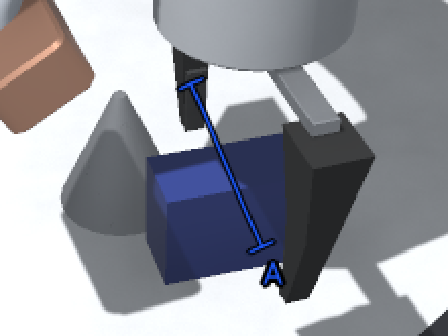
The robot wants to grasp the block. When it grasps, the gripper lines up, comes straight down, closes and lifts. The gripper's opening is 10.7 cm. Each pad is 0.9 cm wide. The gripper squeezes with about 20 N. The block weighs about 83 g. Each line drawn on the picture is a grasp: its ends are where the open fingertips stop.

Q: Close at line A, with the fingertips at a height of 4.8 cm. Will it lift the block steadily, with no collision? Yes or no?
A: No
